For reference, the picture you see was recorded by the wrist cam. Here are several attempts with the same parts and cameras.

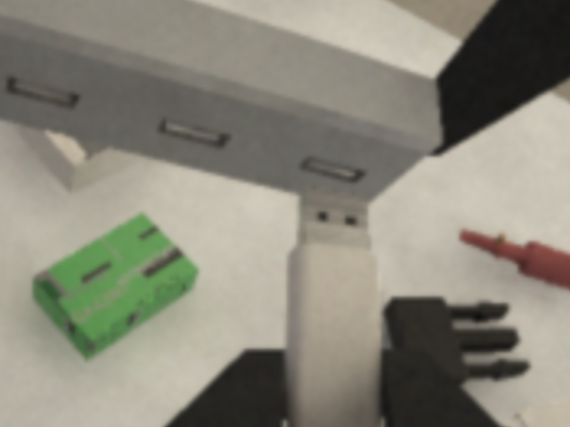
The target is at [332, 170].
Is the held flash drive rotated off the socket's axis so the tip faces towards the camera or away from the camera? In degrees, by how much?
away, 2.7°
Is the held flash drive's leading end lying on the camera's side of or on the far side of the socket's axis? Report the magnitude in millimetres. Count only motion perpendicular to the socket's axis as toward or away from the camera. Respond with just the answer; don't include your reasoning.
0.0 mm
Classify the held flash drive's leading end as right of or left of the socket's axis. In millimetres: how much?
0.0 mm
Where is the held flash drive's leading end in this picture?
[332, 197]
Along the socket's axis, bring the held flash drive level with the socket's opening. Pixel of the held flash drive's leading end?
[332, 170]

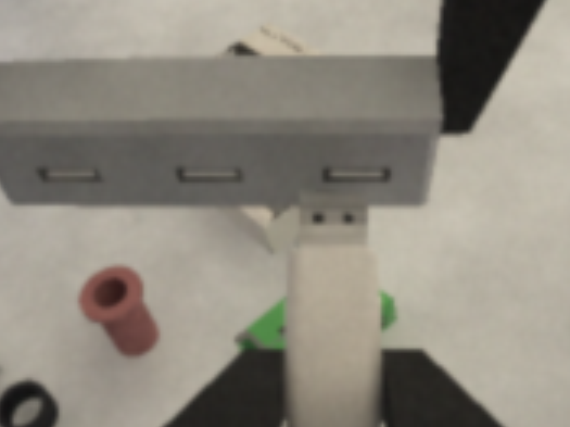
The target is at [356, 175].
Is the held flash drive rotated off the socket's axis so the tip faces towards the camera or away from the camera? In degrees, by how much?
0.0°
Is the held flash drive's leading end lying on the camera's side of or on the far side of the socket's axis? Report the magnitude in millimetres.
far side, 0.6 mm
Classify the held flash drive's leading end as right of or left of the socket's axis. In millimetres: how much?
left, 4.3 mm
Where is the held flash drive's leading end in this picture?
[332, 197]
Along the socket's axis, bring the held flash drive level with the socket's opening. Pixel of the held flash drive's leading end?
[332, 177]

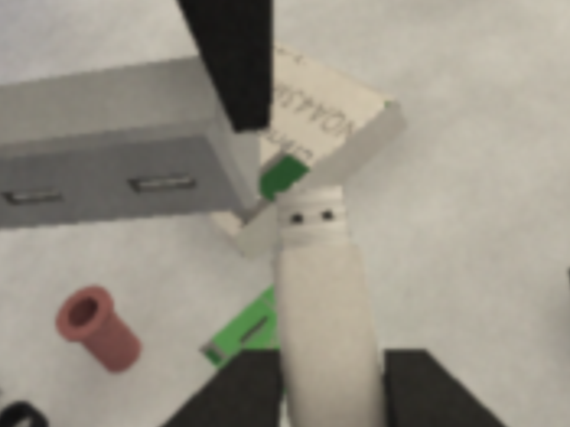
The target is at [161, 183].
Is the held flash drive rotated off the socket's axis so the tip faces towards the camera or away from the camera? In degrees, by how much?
towards, 2.7°
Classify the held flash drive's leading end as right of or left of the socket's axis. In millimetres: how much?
right, 26.4 mm
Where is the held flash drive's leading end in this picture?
[308, 194]
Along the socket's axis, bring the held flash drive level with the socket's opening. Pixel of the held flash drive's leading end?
[308, 188]

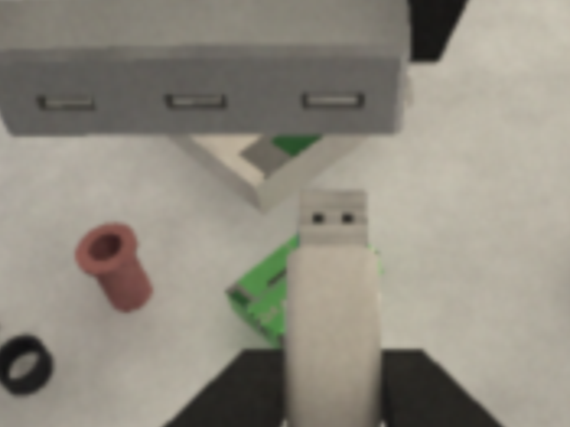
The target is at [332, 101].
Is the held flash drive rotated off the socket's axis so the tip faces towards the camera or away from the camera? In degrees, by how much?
0.0°
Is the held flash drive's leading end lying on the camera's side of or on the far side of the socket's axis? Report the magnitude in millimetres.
0.0 mm
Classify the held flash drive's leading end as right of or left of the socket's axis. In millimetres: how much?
0.0 mm
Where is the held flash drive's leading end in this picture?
[333, 197]
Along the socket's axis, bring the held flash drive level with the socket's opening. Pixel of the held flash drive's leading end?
[332, 101]

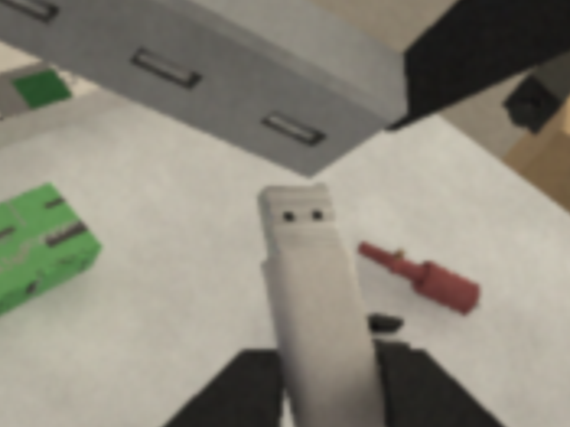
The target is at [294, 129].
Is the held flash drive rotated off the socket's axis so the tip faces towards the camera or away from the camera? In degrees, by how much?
towards, 10.4°
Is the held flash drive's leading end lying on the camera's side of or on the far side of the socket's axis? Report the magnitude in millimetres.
far side, 0.1 mm
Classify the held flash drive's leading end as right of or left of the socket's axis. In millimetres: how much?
left, 0.1 mm
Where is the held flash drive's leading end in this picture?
[291, 190]
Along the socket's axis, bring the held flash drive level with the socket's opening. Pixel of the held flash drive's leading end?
[293, 129]
